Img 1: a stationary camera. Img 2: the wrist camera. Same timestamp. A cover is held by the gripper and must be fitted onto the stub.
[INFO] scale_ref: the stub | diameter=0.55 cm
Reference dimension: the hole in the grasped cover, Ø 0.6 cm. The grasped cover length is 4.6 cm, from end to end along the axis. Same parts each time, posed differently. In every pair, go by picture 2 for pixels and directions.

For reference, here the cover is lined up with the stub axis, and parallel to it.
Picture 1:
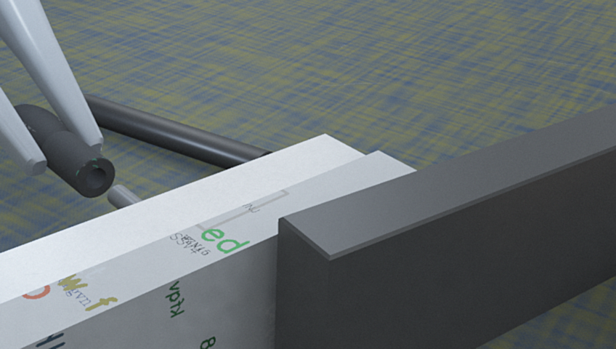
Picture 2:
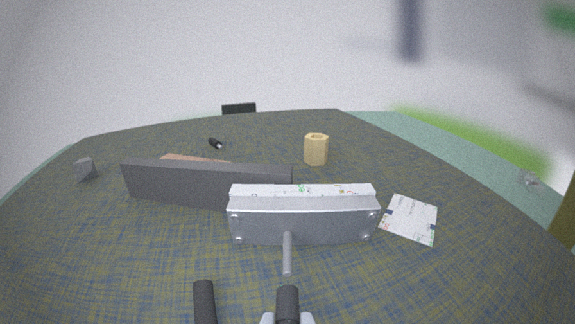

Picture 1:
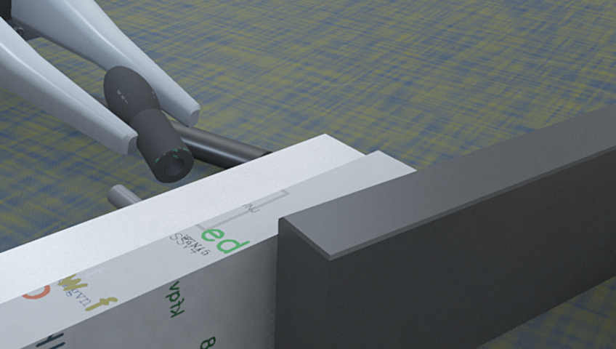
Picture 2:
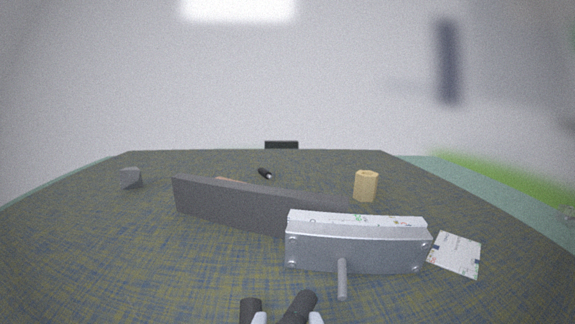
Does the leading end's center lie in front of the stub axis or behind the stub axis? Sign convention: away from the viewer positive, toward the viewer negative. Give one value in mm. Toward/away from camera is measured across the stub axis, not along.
-1.9

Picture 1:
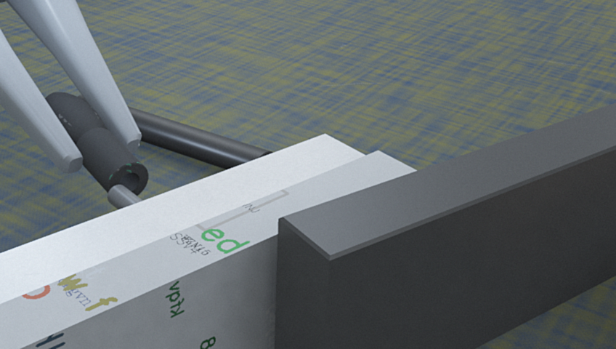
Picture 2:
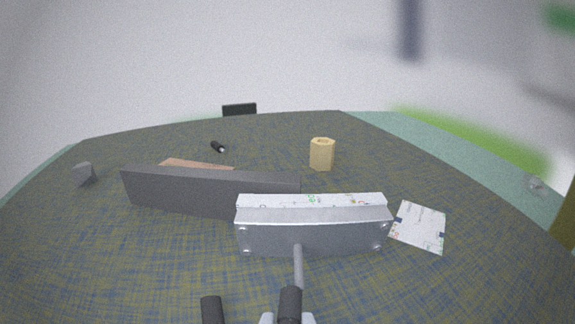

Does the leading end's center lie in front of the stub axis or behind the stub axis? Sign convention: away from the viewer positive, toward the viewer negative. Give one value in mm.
-1.4
